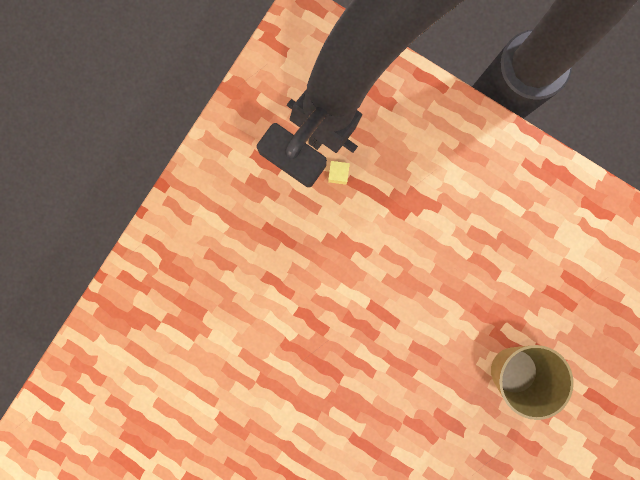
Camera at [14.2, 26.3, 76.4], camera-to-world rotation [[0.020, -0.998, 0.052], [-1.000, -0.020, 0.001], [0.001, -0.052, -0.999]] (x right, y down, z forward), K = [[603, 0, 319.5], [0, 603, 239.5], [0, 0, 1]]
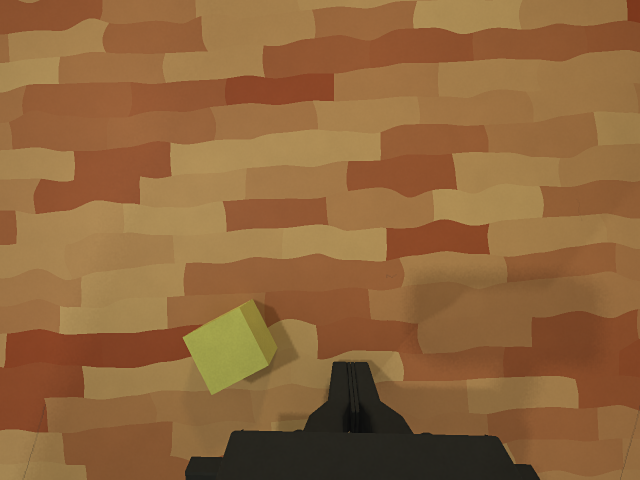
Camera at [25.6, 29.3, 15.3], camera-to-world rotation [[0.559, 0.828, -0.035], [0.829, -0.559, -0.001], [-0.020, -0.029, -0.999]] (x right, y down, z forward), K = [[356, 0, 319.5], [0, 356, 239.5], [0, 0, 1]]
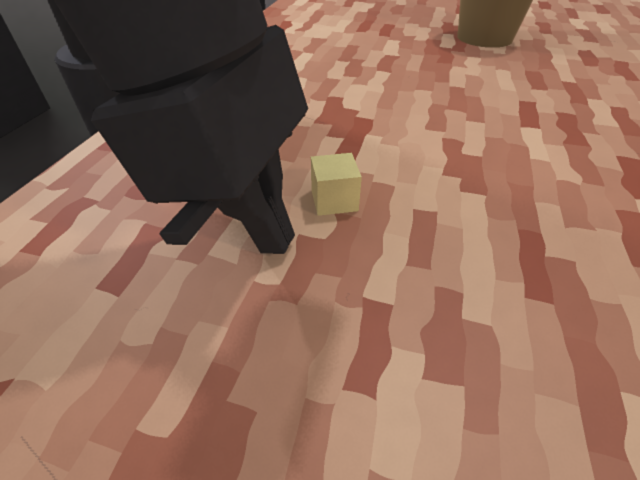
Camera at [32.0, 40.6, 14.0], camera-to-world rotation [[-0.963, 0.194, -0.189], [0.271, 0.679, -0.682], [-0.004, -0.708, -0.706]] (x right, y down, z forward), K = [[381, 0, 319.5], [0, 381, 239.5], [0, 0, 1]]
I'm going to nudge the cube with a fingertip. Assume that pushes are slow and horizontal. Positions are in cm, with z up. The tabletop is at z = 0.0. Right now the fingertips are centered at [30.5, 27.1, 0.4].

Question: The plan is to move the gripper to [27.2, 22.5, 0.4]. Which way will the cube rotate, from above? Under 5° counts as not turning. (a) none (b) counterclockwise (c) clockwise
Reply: c
